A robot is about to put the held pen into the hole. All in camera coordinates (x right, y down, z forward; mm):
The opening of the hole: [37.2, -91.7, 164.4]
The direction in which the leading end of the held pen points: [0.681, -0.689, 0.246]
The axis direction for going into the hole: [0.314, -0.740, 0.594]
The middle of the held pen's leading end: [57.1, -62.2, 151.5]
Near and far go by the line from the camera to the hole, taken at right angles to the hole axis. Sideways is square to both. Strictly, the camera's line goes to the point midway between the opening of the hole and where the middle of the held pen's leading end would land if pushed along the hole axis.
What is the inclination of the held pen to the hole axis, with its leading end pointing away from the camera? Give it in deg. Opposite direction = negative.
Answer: -17.1

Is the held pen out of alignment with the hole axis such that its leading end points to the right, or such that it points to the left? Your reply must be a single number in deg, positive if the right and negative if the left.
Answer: +24.3

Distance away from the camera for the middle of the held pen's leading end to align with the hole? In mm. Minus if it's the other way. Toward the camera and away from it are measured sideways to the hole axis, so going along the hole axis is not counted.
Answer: -6.4

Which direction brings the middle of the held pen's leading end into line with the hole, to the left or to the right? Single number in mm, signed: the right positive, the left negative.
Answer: -29.2
